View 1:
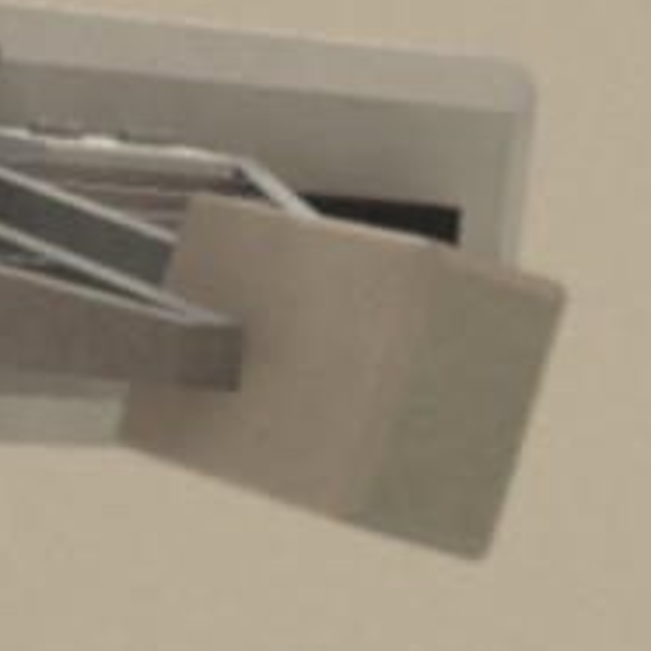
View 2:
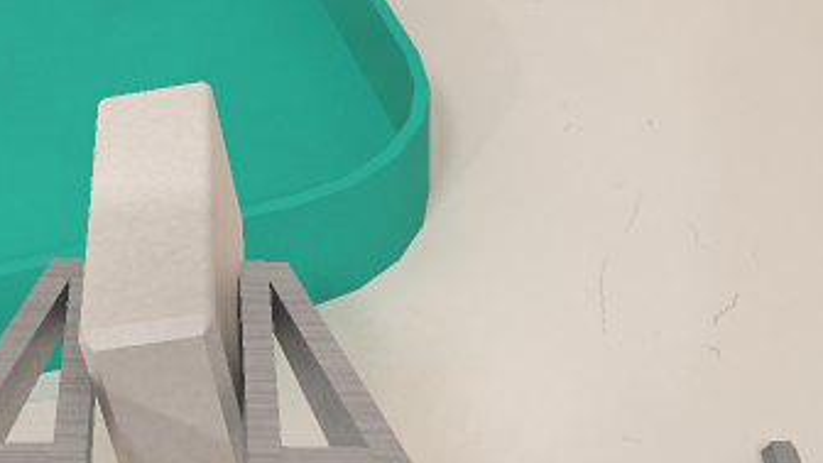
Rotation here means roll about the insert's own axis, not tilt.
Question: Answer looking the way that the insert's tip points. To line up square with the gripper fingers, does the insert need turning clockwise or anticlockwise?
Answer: clockwise
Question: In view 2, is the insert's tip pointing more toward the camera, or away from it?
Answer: away
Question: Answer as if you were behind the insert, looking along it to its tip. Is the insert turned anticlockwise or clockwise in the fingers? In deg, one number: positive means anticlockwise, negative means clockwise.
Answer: +12.6
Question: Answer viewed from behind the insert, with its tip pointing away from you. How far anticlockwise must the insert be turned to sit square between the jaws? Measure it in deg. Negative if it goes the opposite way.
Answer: -12.6
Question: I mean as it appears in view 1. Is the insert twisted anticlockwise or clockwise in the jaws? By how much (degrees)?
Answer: clockwise, 12.6 deg
